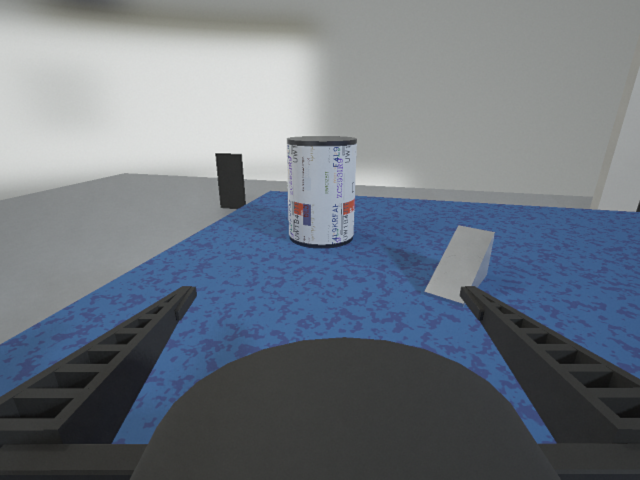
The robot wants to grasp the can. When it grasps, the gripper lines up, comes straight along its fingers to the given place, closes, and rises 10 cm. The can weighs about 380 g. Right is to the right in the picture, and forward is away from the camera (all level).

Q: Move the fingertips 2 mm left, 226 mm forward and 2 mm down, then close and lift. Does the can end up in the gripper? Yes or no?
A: No

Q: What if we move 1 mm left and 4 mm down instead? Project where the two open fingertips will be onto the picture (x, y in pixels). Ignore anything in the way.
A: (194, 300) and (454, 300)

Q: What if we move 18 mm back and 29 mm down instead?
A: (190, 383) and (466, 383)
